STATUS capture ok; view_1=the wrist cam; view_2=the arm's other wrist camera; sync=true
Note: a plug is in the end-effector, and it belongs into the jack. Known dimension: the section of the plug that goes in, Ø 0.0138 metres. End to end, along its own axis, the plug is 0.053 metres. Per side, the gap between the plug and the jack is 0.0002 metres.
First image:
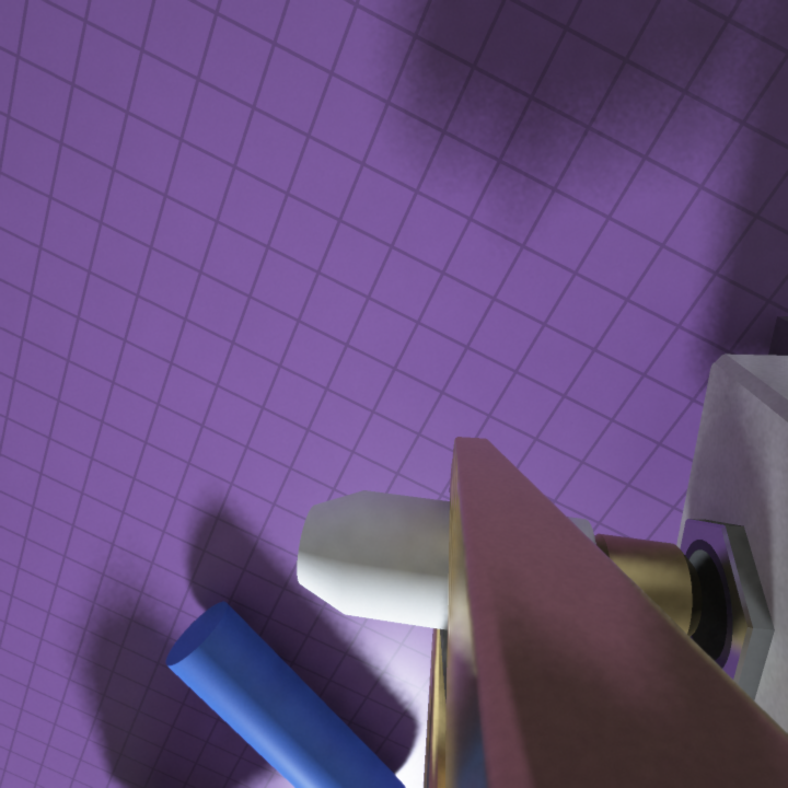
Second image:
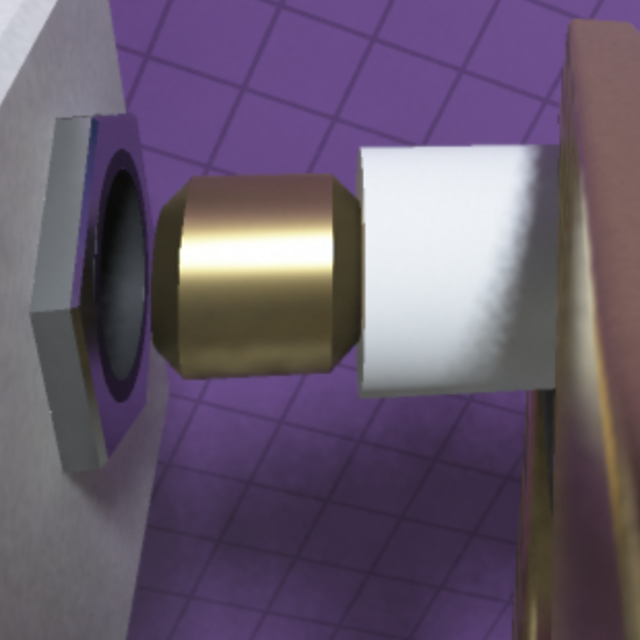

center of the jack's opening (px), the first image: (704, 603)
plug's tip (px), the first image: (686, 597)
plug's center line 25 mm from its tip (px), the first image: (501, 571)
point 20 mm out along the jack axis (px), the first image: (553, 592)
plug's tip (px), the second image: (160, 276)
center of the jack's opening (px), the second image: (123, 271)
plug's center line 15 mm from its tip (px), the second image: (373, 268)
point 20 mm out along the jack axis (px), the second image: (408, 244)
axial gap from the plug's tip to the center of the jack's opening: 0.24 cm
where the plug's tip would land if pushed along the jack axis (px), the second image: (125, 279)
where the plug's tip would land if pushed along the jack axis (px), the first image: (704, 598)

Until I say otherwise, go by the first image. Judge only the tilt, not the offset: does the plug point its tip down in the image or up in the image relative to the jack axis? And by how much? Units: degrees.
4° down

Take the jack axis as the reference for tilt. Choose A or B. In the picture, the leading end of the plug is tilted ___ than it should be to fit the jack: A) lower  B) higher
A

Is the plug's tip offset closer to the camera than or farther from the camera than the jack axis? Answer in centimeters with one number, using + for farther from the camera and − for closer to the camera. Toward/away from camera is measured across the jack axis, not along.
-0.04

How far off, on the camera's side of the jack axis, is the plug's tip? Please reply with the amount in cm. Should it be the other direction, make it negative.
+0.04

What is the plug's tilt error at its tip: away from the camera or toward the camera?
The tip is off by 3° away from the camera.

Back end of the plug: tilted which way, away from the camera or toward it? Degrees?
Toward the camera, 3°

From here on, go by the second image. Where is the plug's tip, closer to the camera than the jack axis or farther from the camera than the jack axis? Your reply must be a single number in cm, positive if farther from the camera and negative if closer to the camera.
+0.05
